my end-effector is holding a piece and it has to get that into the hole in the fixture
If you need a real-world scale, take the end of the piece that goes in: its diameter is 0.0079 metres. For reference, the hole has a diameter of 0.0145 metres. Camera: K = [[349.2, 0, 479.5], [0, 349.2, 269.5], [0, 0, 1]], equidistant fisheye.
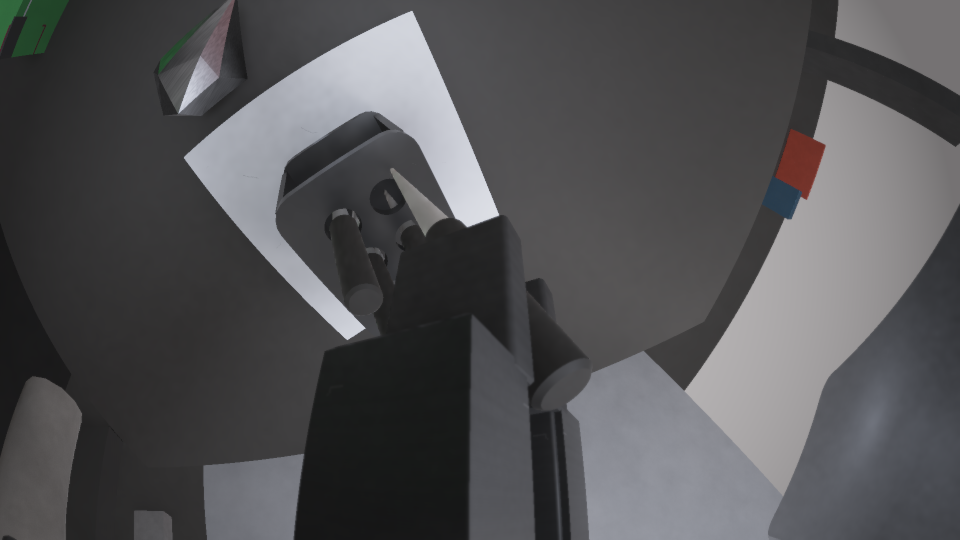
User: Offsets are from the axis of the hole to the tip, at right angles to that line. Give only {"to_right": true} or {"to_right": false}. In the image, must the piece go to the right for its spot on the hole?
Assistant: {"to_right": false}
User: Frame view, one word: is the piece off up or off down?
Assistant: up
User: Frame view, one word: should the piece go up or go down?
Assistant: down
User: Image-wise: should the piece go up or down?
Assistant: Down
